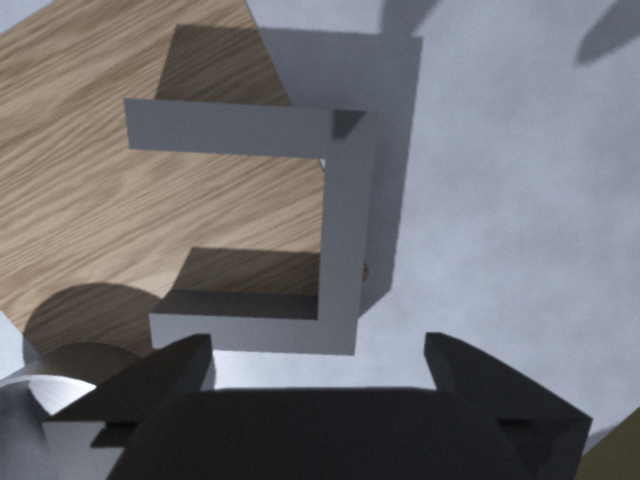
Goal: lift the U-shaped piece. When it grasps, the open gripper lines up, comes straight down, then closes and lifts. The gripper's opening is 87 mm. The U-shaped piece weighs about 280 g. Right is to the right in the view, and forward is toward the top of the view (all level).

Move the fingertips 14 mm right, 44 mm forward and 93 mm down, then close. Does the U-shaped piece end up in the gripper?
Yes.
